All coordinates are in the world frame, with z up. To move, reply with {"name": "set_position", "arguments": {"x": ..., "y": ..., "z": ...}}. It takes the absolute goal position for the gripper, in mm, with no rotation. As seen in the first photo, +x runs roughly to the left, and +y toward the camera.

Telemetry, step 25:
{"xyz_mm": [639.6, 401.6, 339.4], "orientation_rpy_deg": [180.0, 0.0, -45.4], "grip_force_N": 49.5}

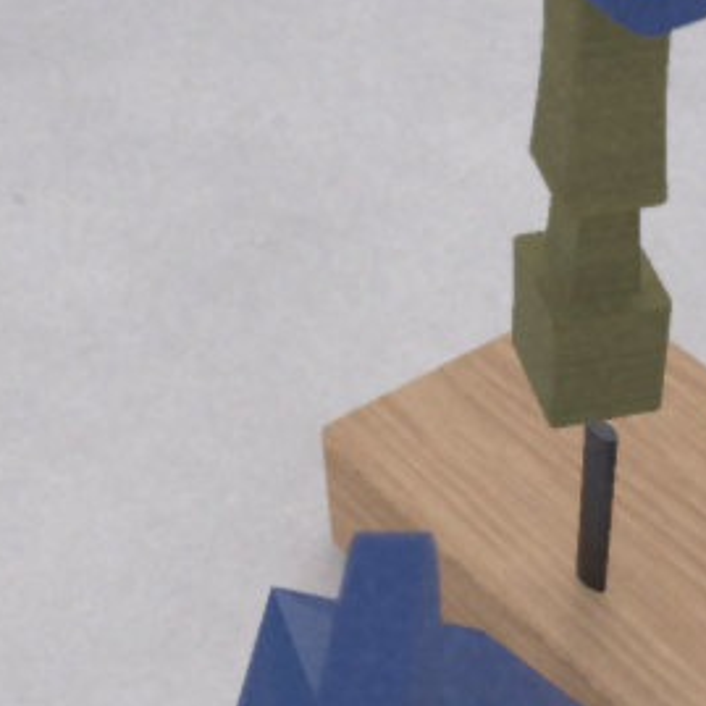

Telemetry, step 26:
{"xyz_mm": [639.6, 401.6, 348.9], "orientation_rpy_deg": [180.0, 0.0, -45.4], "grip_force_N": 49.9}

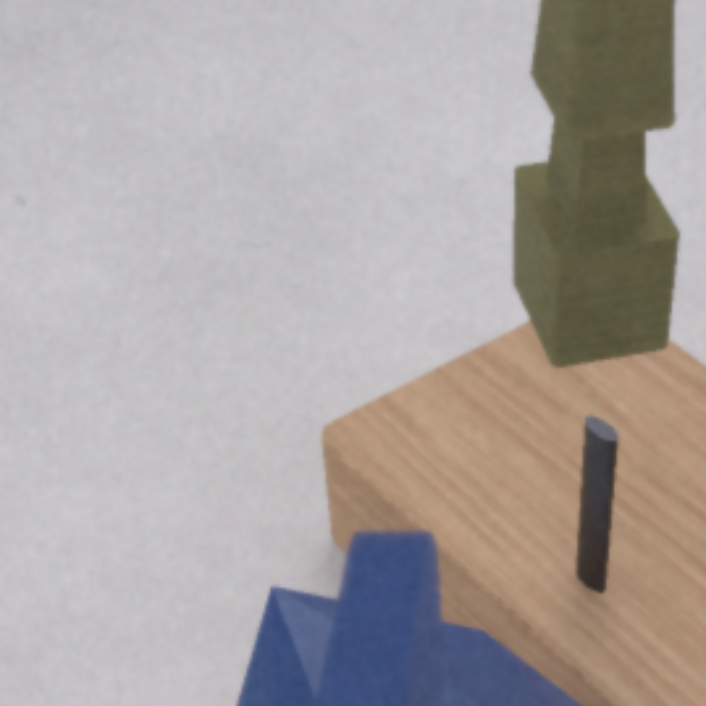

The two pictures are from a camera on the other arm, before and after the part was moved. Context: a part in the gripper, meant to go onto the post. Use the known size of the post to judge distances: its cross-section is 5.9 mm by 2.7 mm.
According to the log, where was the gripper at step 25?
[639.6, 401.6, 339.4]
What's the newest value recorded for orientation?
[180.0, 0.0, -45.4]
